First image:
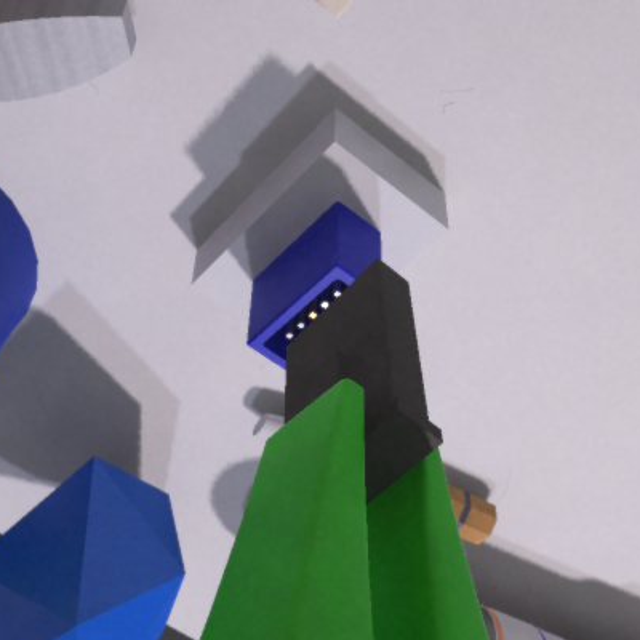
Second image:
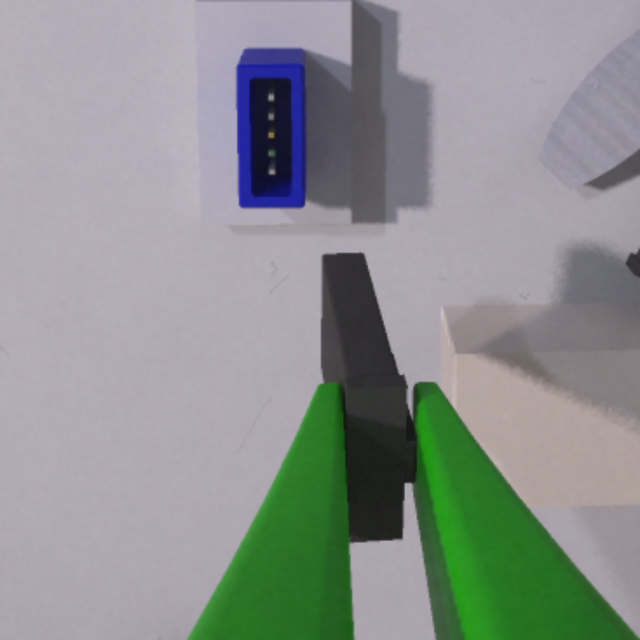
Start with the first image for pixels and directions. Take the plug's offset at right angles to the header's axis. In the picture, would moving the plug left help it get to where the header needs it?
Yes
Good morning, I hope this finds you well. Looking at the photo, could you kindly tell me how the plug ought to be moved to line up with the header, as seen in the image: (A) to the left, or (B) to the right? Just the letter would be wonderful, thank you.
A
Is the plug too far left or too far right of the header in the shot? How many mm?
Right, 4 mm
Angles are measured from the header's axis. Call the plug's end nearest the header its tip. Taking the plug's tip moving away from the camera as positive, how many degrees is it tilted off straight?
9°
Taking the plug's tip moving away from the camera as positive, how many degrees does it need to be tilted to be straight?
-9°
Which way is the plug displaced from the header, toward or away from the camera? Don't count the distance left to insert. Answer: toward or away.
toward
